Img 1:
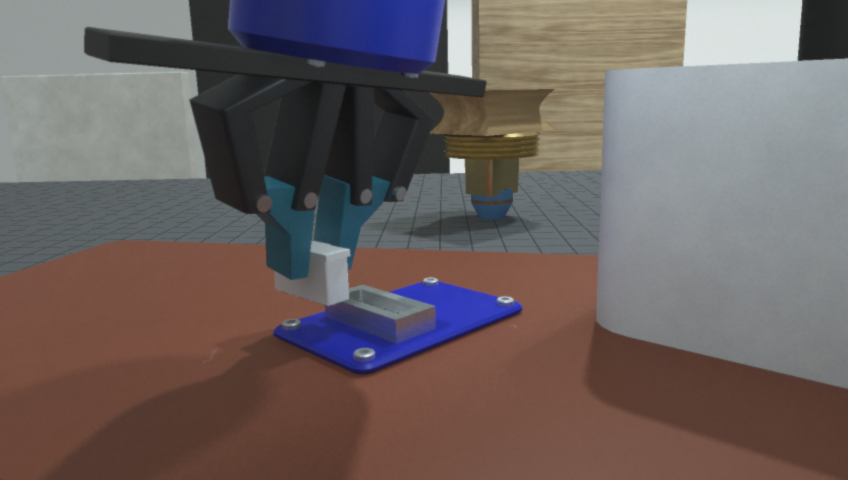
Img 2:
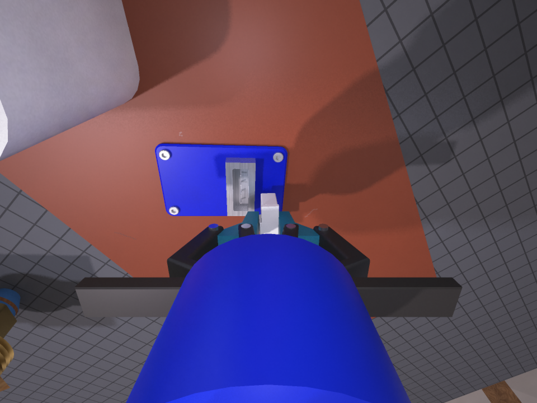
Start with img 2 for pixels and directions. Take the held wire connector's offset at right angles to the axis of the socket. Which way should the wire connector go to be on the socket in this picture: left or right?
left

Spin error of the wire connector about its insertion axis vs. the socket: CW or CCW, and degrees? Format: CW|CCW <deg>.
CCW 3

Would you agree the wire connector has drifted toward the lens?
No

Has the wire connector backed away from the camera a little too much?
Yes

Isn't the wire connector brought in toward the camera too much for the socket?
No
